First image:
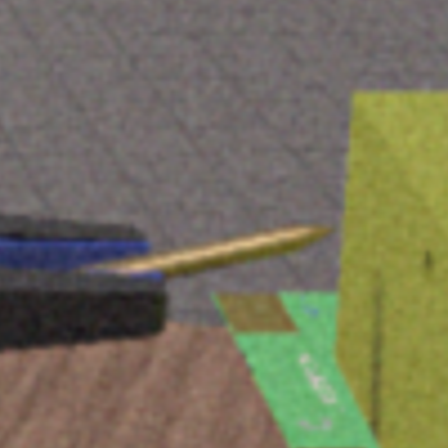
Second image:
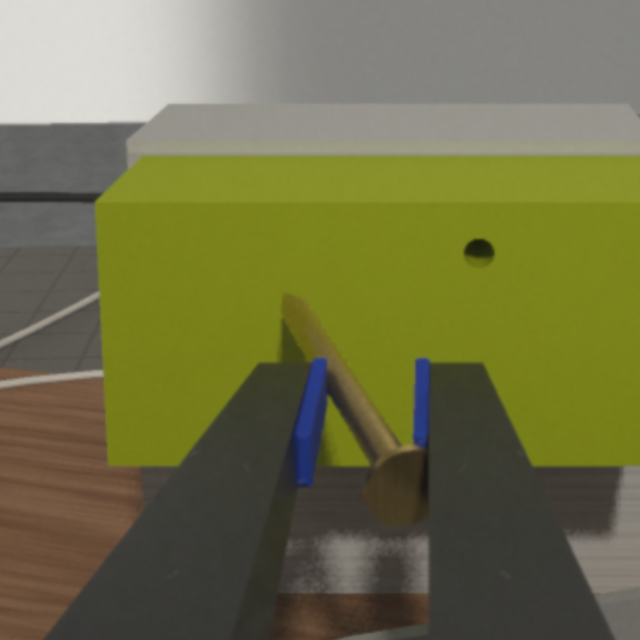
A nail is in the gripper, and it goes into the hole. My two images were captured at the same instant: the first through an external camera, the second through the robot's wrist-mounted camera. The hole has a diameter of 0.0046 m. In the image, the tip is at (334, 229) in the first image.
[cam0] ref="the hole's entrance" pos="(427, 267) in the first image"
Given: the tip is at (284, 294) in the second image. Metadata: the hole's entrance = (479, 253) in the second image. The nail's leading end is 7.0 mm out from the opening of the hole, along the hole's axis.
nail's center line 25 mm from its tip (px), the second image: (331, 368)

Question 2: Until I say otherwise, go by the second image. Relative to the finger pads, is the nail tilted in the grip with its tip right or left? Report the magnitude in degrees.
left, 20°
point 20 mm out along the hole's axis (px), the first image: (275, 267)
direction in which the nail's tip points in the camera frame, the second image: [-0.33, -0.27, 0.90]
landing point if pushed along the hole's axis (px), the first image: (384, 229)
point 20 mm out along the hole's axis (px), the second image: (484, 295)
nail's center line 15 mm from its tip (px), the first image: (238, 249)

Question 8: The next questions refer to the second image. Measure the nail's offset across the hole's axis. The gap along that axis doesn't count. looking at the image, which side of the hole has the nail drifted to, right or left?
left
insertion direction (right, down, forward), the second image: [0.00, -0.19, 0.98]

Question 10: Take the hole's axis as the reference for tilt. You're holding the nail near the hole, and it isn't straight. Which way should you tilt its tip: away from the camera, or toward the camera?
away

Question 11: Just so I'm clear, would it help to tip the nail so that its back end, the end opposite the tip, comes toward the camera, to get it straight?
Yes
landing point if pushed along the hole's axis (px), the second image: (289, 279)

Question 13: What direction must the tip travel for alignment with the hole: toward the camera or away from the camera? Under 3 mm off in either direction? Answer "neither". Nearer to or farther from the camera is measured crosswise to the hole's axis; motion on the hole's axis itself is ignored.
toward

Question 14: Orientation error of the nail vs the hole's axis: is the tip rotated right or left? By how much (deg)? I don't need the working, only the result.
left, 20°

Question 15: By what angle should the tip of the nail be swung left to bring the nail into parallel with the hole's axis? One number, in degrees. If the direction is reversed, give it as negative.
-20
